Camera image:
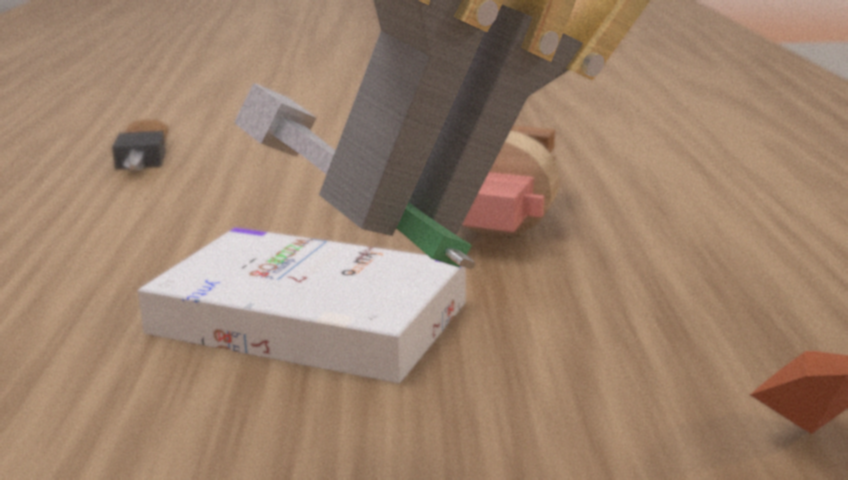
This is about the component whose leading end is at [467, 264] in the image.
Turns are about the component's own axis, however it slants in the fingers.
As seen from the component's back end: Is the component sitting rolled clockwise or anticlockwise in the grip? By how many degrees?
4.5° anticlockwise
